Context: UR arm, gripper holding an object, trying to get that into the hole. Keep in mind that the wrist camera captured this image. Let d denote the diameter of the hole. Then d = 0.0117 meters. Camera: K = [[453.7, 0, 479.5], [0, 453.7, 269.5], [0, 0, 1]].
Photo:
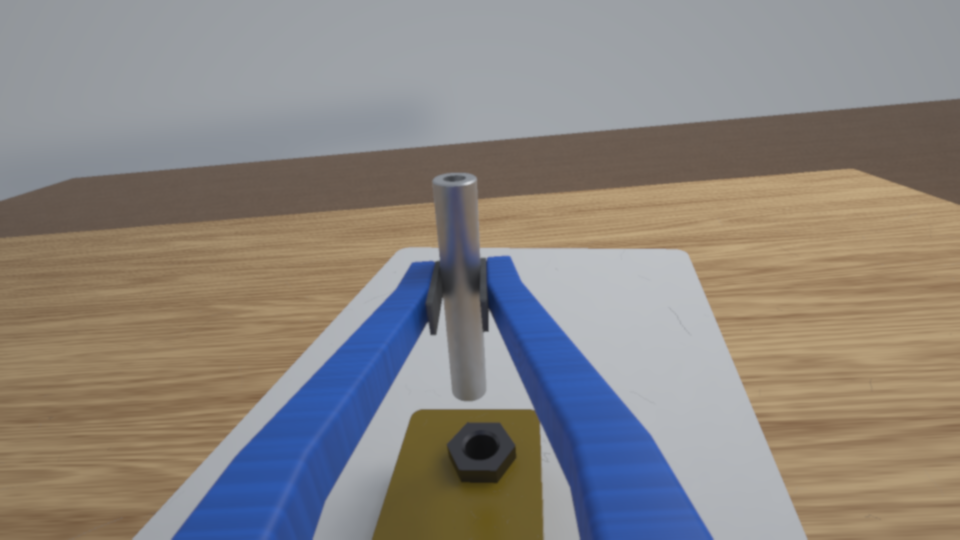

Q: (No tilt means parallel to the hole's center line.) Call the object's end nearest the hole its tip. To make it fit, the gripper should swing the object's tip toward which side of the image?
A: Right

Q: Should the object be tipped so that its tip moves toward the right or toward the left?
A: Its tip should move toward the right.

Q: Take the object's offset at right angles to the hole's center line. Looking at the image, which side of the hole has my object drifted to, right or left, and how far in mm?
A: Left, 1 mm

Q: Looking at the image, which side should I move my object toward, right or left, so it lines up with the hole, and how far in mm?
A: Right, 1 mm
